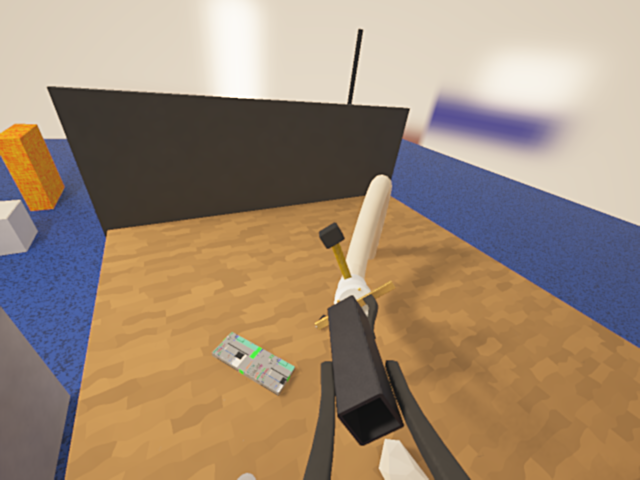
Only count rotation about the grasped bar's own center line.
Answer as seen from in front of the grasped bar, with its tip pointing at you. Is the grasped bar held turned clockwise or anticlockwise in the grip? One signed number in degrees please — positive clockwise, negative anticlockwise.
32
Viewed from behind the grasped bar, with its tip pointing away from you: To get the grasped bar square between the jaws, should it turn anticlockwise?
No
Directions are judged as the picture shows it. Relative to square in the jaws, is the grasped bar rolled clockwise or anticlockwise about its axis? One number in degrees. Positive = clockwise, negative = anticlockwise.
-32
